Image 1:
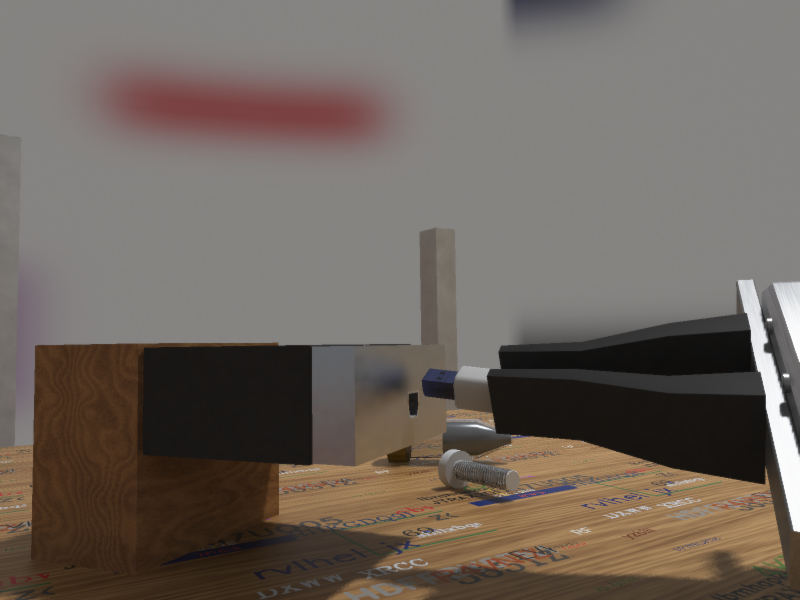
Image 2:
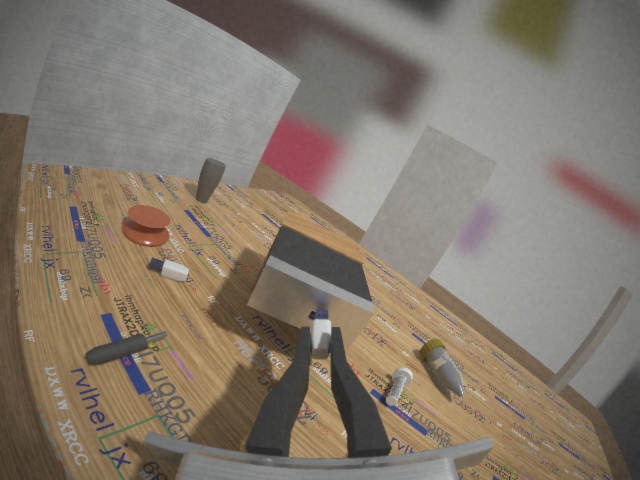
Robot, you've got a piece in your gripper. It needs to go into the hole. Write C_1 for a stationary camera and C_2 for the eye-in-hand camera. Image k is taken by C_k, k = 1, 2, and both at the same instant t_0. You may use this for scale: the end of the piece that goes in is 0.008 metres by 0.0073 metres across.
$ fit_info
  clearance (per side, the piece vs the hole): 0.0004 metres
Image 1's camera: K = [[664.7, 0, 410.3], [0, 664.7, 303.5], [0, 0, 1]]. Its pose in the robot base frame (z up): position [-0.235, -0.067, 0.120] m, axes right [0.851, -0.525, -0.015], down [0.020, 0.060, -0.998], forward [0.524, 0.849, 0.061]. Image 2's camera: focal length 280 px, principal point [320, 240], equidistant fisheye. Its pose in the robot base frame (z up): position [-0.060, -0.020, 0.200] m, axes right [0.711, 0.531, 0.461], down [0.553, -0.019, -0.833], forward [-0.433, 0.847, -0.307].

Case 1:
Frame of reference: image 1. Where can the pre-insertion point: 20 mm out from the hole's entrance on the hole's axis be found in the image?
[468, 405]
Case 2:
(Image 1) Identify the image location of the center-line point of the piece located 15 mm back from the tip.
[467, 388]
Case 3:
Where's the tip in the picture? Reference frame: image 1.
[426, 383]
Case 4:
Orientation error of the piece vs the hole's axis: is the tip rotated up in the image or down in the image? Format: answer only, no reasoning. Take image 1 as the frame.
Up
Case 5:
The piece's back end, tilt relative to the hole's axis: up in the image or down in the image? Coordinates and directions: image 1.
Down
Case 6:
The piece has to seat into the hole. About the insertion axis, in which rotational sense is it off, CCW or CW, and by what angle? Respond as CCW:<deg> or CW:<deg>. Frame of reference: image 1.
CCW:27
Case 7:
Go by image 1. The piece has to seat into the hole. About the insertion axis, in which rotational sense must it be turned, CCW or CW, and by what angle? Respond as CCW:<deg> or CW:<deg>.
CW:27
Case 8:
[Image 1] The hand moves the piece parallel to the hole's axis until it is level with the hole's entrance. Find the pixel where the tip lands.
[414, 382]
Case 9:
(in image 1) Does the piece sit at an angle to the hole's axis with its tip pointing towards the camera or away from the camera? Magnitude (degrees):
2° towards
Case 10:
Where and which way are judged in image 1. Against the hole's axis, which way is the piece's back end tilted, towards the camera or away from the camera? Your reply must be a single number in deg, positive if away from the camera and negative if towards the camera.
+2
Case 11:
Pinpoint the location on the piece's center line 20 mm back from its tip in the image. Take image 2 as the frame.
[320, 335]
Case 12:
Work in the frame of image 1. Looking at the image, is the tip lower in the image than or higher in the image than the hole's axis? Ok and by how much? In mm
7.5 mm higher
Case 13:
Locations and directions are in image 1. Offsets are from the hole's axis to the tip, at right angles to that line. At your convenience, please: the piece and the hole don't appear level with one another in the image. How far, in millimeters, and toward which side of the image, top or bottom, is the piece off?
Toward the top, 7.5 mm
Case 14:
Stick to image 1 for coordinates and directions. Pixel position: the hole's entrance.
[413, 404]
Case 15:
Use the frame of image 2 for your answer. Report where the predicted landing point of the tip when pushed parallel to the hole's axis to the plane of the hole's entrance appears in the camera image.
[322, 309]
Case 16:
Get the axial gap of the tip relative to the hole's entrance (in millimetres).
4.3
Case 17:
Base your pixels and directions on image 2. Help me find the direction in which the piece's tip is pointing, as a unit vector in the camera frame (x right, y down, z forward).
[0.04, -0.44, 0.90]
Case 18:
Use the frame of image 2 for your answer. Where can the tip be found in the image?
[322, 313]
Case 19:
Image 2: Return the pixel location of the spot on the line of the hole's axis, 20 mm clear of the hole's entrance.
[314, 336]
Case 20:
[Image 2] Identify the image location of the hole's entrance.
[315, 317]
